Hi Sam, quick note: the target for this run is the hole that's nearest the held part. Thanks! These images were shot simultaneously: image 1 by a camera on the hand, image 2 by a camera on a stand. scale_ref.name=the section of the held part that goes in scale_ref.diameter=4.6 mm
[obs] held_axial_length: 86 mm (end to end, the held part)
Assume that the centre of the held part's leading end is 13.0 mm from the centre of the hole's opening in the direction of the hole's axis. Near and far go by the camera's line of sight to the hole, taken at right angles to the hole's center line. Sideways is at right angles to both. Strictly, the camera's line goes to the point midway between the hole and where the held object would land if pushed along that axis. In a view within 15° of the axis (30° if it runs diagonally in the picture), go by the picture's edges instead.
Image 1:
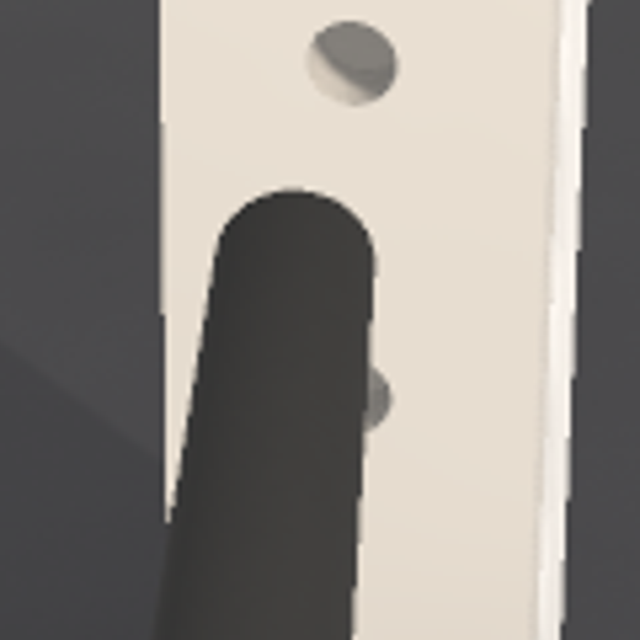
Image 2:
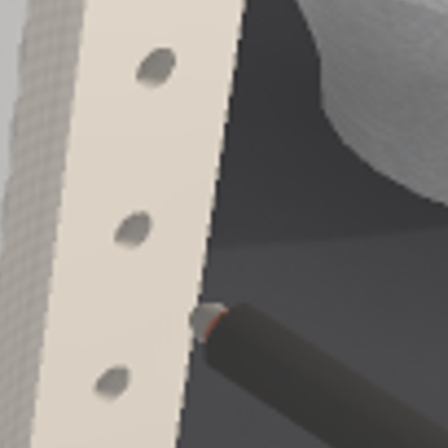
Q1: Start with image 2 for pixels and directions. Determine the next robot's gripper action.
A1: Tilt the held part's tail end 4 degrees toward the bottom of the picture and 5 degrees to the near side, pivoting on its tip. Shift the held part 3 mm toward the top of the picture and 2 mm to the near side. Then push it straight in.

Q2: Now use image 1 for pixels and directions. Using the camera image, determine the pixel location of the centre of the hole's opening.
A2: (351, 63)

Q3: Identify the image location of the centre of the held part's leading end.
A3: (300, 217)

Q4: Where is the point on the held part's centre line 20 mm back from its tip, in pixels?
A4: (277, 417)

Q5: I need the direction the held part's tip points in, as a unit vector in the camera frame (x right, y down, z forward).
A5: [-0.03, -0.36, 0.93]

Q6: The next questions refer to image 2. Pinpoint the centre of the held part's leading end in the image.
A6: (198, 315)

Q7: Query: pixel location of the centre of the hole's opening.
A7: (133, 231)

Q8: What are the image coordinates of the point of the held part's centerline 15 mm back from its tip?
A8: (300, 381)

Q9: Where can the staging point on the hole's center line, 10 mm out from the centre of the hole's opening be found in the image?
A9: (190, 275)

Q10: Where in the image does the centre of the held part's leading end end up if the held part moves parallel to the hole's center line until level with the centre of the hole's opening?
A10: (124, 256)

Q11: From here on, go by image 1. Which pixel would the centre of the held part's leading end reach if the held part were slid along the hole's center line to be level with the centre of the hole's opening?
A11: (337, 113)
